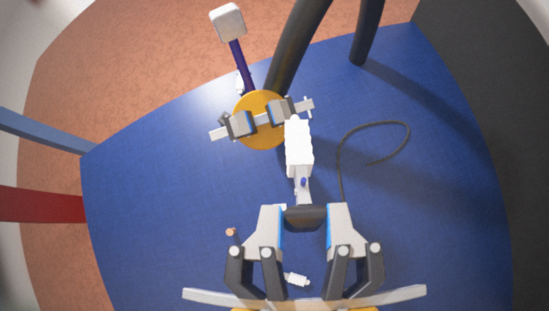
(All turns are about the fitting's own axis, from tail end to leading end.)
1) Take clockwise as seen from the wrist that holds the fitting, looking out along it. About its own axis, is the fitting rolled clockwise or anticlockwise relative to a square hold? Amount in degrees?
6° clockwise

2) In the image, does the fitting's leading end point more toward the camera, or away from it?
away

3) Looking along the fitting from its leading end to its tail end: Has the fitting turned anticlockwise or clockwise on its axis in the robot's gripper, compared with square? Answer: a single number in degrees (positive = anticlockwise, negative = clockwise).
6

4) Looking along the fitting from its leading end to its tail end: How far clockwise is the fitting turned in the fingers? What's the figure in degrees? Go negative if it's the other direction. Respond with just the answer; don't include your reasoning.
-6
